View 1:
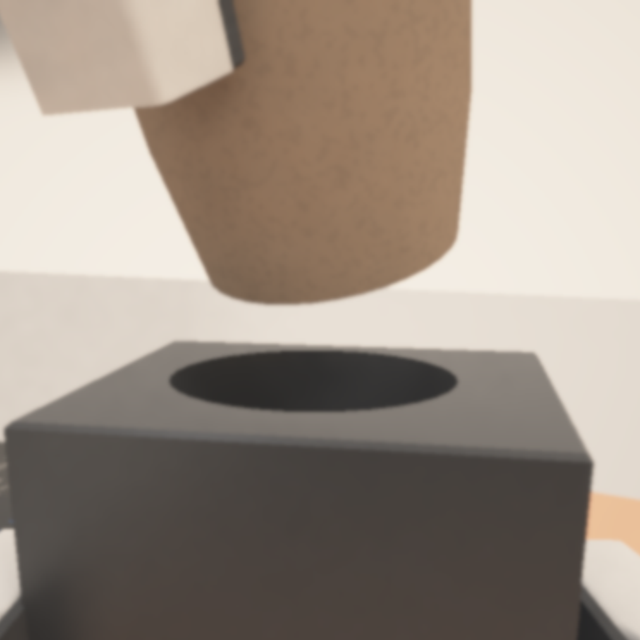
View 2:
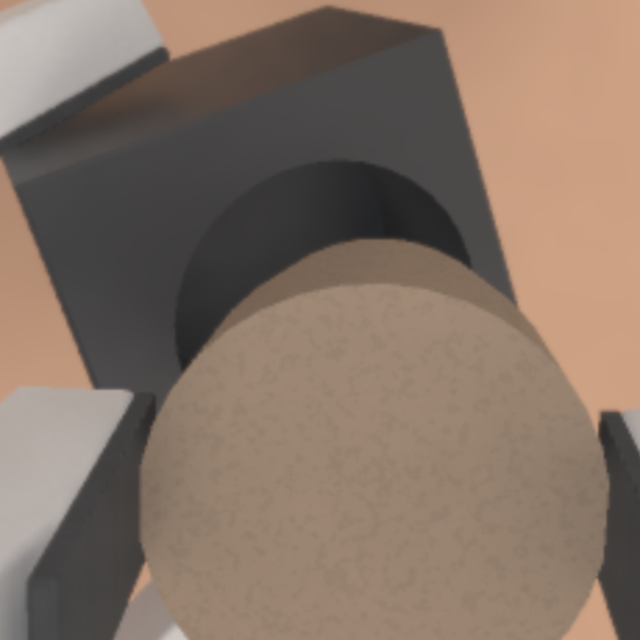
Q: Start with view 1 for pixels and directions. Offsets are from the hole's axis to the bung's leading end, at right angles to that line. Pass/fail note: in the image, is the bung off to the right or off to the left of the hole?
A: Off to the right

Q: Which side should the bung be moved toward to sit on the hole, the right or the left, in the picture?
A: left

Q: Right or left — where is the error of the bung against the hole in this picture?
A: Right

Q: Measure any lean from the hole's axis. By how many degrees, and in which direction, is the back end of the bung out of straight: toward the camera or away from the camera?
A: 18°, toward the camera

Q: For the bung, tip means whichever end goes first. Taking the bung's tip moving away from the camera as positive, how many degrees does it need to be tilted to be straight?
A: -18°

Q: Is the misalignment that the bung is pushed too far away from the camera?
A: No

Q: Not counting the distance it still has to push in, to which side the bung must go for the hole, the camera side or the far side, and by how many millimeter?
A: To the far side, 1.0 mm.

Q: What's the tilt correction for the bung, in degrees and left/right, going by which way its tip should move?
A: 10° left
